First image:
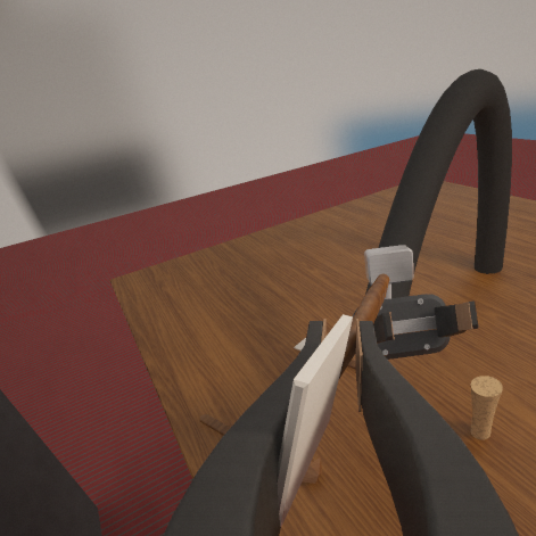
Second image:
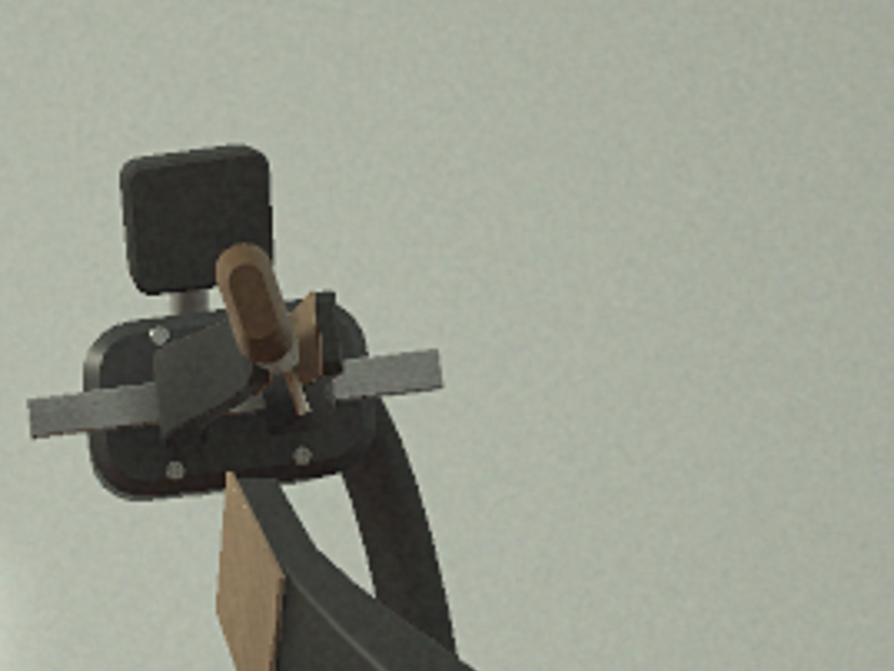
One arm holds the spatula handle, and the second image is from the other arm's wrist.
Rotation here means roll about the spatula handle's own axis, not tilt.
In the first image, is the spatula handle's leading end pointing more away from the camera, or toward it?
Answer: away

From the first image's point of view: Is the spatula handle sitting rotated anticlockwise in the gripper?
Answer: no
